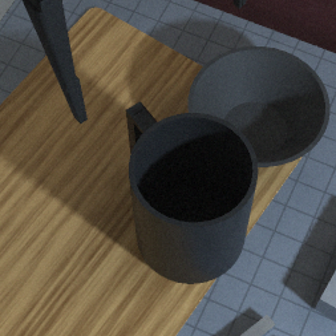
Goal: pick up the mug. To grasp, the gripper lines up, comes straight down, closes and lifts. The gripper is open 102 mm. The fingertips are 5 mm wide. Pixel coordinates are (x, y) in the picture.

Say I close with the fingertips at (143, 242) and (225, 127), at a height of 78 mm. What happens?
It's held firmly, and lifts cleanly.
